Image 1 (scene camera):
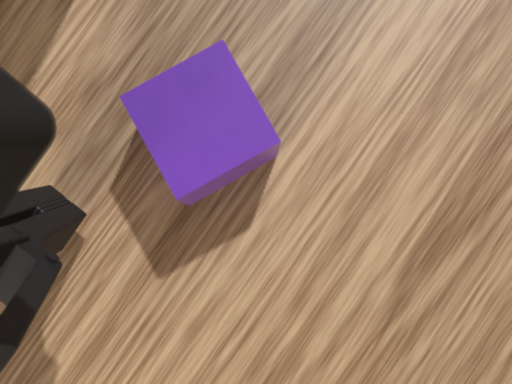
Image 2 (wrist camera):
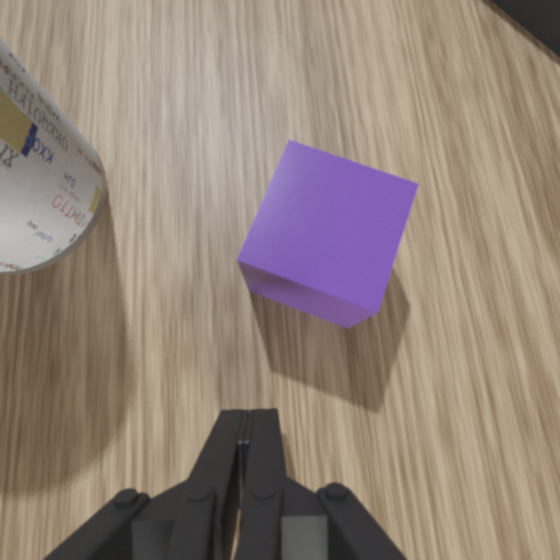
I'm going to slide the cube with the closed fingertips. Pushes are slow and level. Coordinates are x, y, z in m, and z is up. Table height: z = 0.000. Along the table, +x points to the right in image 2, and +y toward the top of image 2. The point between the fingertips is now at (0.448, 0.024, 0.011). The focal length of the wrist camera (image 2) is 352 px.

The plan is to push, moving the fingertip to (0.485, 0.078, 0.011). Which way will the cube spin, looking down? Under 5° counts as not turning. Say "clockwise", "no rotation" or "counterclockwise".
counterclockwise
